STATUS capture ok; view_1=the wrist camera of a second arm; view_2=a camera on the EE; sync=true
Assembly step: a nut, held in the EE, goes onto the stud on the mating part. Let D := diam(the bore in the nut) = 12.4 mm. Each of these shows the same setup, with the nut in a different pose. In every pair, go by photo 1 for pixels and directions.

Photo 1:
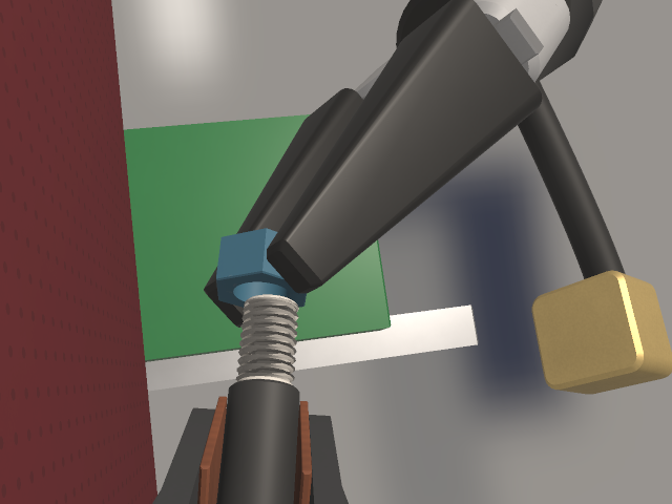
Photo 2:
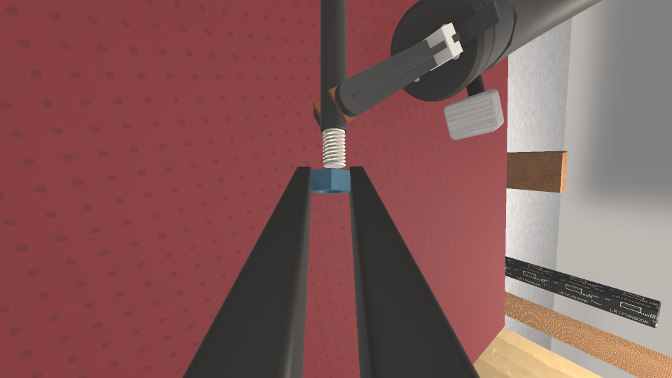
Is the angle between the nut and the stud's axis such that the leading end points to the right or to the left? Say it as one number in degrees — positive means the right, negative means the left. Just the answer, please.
0
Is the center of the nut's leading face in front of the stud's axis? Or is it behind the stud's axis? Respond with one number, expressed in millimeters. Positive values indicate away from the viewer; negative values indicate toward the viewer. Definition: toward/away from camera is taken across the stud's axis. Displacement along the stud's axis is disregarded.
1.1
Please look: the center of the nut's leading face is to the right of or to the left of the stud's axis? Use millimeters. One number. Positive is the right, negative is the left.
-2.2
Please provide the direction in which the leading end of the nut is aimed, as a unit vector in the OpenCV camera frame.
[-0.03, 0.89, -0.46]
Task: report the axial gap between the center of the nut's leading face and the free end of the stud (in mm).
2.8 mm

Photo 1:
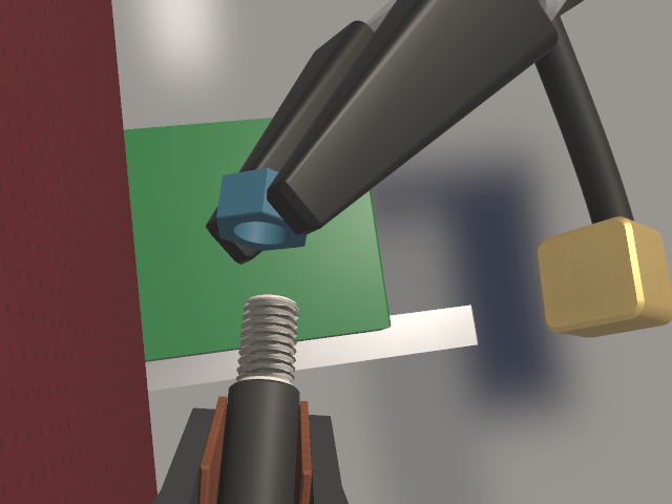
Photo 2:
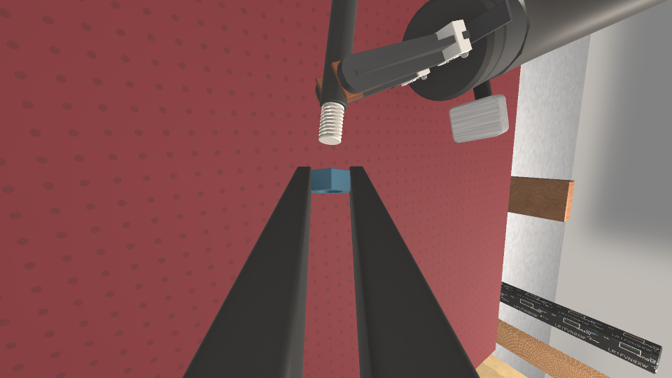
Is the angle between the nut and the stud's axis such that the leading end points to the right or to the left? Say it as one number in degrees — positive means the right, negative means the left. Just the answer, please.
-1
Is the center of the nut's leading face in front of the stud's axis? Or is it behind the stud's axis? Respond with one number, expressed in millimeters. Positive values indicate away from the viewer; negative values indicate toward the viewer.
-4.2
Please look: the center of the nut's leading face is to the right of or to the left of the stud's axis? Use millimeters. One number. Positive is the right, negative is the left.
-3.3
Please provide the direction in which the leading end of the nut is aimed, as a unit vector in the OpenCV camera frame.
[-0.07, 0.93, -0.36]
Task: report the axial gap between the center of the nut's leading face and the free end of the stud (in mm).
14.8 mm

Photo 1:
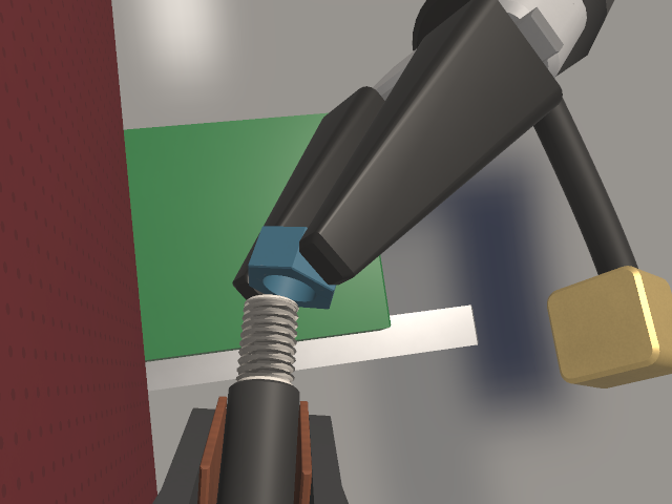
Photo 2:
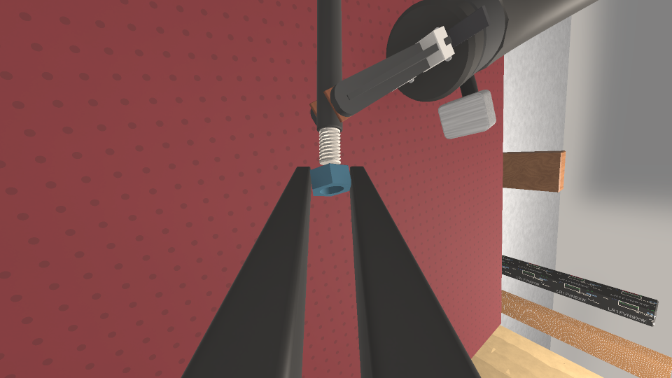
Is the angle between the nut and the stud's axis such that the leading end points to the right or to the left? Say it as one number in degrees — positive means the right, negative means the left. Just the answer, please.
-13
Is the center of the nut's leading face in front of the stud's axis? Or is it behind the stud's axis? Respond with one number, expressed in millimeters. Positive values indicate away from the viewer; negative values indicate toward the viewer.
3.0
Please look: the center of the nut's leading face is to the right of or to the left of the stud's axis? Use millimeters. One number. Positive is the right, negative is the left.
3.7
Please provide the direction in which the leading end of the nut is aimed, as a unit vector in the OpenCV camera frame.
[-0.26, 0.86, -0.44]
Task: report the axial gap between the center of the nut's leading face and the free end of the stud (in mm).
5.4 mm

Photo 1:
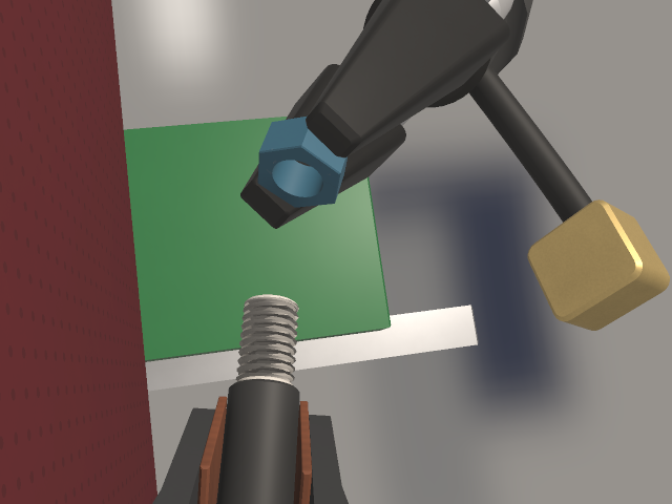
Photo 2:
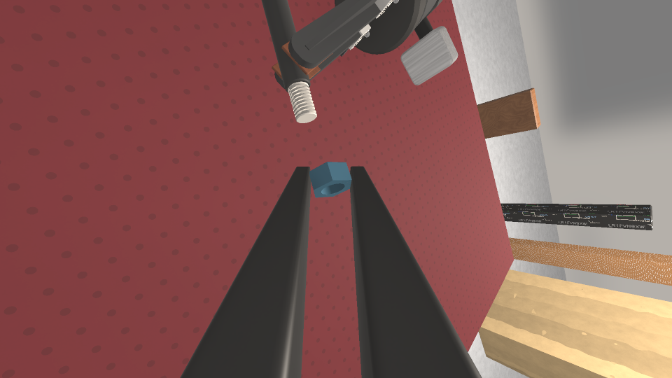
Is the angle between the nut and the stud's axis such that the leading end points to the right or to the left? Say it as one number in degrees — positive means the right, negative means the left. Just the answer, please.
-13
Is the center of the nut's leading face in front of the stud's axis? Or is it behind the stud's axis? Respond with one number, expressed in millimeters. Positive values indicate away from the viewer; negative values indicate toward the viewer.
-1.6
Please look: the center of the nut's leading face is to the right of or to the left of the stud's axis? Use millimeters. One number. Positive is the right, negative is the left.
3.7
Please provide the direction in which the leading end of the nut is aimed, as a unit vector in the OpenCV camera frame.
[-0.23, 0.78, -0.58]
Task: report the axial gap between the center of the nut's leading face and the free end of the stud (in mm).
31.4 mm

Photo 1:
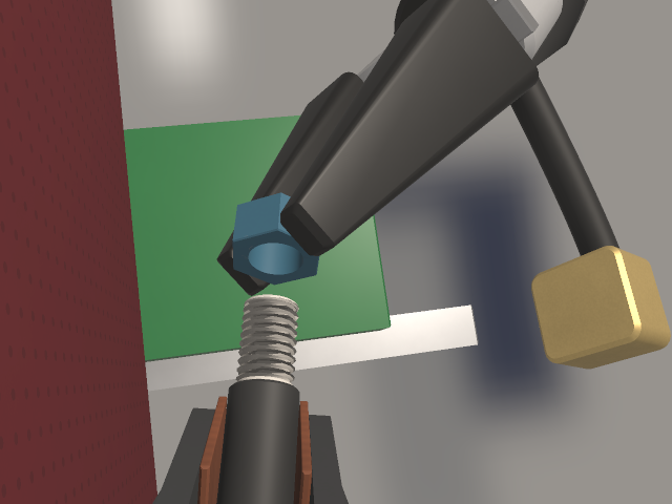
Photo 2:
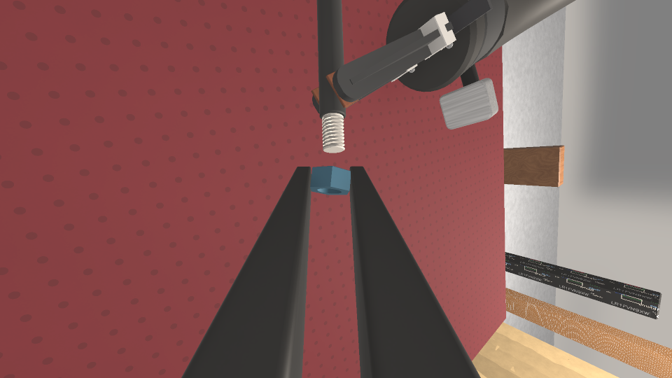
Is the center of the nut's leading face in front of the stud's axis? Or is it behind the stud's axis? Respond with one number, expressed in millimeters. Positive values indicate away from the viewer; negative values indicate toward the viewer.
2.0
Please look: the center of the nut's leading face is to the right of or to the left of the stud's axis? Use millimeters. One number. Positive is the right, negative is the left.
0.2
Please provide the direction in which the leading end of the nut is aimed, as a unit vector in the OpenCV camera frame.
[-0.02, 0.81, -0.58]
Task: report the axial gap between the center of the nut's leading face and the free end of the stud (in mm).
11.9 mm
